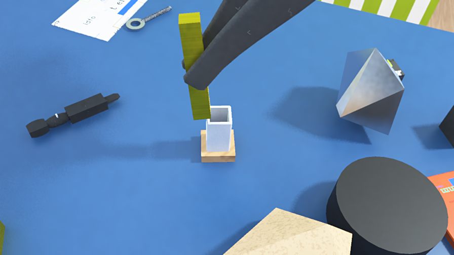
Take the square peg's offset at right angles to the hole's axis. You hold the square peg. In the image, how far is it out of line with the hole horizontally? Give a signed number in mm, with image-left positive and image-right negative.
+9.9 mm

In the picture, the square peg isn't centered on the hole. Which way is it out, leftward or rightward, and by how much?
Leftward, 9.9 mm

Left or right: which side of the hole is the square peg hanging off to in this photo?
left

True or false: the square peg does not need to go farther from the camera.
False

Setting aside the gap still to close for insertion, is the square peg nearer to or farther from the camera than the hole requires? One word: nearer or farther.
nearer

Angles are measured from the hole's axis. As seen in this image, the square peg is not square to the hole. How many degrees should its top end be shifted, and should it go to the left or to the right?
6 degrees, to the right

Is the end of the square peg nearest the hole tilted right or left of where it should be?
right

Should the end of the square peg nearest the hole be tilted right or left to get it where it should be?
left

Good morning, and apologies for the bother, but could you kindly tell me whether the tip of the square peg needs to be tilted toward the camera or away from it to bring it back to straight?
Away

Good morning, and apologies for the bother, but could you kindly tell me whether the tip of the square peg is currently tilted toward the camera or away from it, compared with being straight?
Toward

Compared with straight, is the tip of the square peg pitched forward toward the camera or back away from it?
The tip is pitched forward toward the camera.
